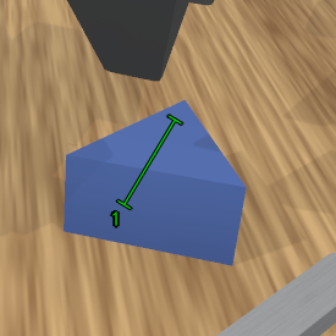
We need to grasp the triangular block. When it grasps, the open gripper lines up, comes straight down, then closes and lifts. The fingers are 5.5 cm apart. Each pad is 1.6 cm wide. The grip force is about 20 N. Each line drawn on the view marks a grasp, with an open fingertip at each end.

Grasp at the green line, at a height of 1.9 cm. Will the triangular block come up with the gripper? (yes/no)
yes
